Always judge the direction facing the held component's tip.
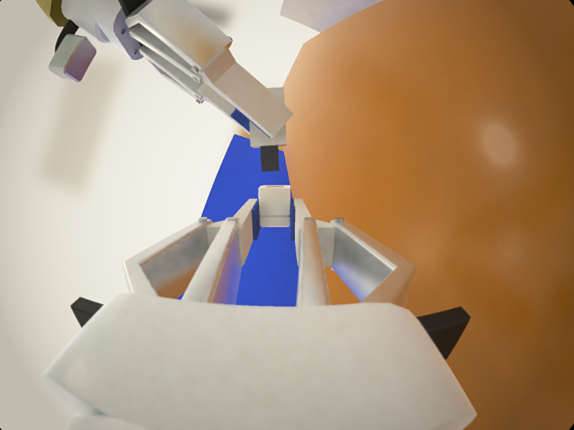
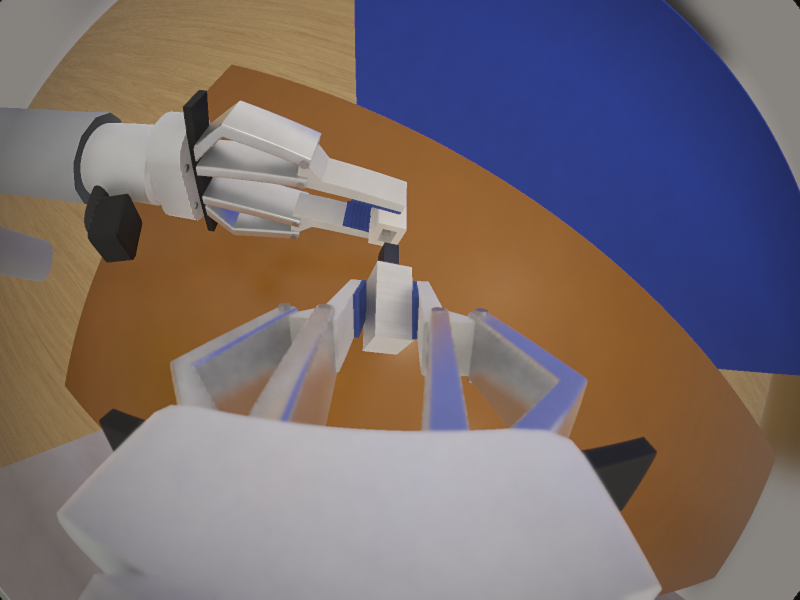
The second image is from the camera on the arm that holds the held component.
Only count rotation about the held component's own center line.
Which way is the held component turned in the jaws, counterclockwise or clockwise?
counterclockwise
